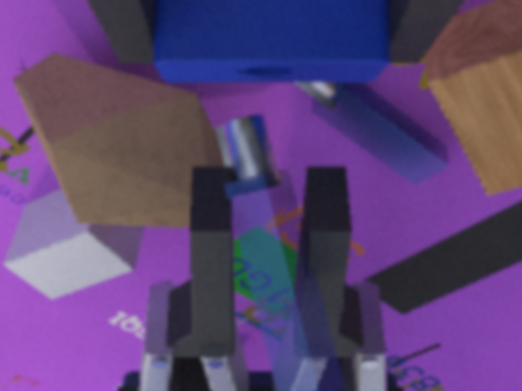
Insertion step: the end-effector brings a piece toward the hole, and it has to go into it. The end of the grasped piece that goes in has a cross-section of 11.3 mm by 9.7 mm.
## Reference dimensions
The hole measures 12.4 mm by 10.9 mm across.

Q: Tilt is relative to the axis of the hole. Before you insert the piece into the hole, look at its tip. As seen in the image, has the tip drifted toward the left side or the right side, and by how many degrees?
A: The left side, 14 degrees

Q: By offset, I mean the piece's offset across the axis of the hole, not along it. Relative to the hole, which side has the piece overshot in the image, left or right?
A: Left

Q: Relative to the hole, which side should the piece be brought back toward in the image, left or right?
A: Right

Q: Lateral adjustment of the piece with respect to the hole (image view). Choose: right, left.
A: Right
